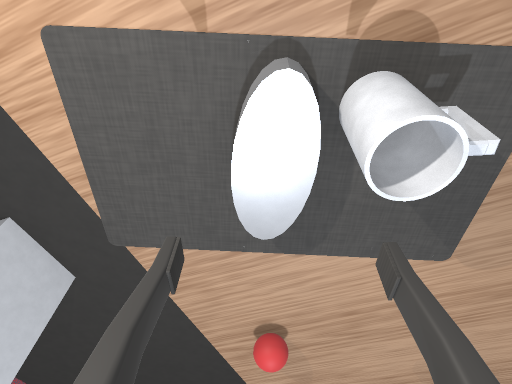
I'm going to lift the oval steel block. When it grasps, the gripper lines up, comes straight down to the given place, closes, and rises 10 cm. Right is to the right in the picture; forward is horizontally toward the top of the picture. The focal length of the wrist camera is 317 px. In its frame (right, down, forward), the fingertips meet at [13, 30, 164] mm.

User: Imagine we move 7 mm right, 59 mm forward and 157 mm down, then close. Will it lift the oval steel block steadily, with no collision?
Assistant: No

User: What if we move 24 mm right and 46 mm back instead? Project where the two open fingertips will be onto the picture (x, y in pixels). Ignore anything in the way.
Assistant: [232, 303] and [401, 308]

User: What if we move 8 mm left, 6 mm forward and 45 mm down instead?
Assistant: [184, 188] and [346, 191]

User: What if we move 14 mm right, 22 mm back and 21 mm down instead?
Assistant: [217, 248] and [383, 253]

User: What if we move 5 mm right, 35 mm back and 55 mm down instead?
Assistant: [213, 227] and [353, 230]
